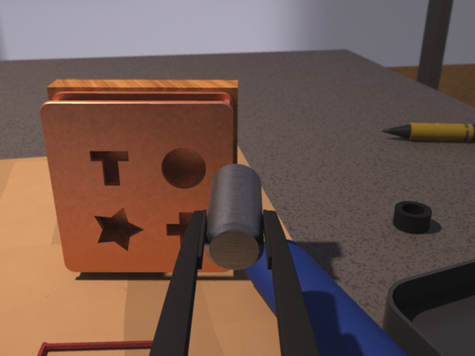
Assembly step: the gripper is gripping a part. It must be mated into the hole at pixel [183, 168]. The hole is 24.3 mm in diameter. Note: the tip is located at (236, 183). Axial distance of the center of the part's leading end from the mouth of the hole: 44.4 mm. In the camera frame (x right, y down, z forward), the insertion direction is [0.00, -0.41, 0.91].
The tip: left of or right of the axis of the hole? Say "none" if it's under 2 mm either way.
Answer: Right
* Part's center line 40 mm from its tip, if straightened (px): (236, 227)
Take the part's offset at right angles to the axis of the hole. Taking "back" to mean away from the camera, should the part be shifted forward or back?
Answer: back
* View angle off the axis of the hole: 24.1 degrees
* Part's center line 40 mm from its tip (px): (234, 237)
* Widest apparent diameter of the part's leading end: 41 px
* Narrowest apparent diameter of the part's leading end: 35 px
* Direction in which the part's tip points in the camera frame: [0.02, -0.51, 0.86]
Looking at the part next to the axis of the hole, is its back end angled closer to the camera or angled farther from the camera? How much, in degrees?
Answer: Farther, 6.2 degrees
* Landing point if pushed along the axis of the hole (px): (236, 148)
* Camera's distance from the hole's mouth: 27.5 cm
